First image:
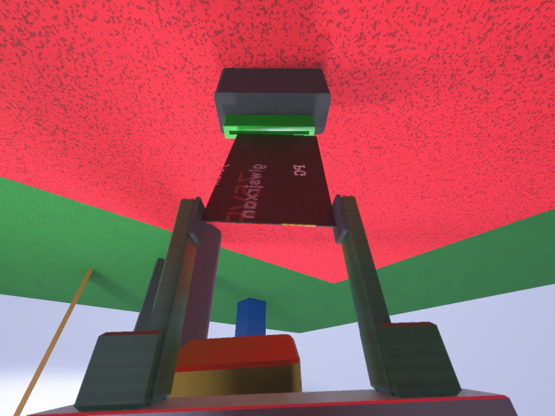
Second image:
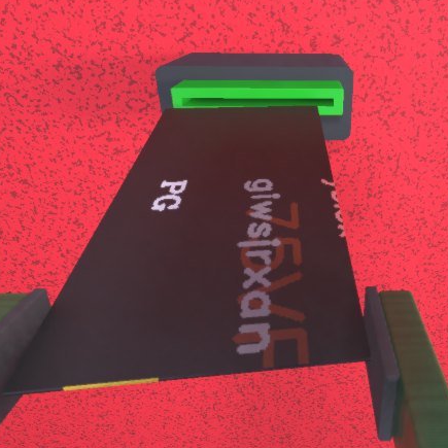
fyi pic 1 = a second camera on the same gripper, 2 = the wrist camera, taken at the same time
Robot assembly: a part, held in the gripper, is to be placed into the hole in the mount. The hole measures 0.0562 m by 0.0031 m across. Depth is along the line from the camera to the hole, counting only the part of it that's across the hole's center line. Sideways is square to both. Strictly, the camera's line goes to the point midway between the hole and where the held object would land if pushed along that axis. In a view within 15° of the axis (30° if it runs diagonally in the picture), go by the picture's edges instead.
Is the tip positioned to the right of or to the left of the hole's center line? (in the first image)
Right
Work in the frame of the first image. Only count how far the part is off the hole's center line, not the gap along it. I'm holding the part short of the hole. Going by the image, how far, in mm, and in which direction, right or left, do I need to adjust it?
5.1 mm, left
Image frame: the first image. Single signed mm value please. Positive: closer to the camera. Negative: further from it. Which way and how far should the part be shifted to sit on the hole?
-0.9
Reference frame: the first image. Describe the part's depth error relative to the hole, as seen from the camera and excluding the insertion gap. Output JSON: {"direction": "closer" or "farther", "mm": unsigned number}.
{"direction": "closer", "mm": 0.9}
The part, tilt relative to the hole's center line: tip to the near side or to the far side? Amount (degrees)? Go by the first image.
Far side, 11.7 degrees
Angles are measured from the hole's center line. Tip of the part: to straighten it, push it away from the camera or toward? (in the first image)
Toward
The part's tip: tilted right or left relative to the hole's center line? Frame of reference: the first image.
Right
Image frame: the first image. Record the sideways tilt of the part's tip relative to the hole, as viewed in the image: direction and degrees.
Right, 3.4°
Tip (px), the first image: x=276, y=134
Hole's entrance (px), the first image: x=269, y=132
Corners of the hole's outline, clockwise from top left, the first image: x=228, y=130, x=309, y=130, x=309, y=134, x=229, y=134
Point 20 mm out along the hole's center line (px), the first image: x=269, y=151
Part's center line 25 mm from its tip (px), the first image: x=275, y=152
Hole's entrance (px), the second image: x=258, y=102
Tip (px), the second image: x=243, y=107
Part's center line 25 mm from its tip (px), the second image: x=236, y=146
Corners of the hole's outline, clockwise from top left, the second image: x=181, y=97, x=333, y=98, x=333, y=106, x=182, y=105
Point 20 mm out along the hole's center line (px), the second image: x=251, y=119
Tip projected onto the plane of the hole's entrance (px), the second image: x=244, y=104
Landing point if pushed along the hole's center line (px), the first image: x=276, y=131
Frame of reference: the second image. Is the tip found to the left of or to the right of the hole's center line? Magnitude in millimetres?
Left, 4.0 mm
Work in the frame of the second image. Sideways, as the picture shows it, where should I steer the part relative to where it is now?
Further right
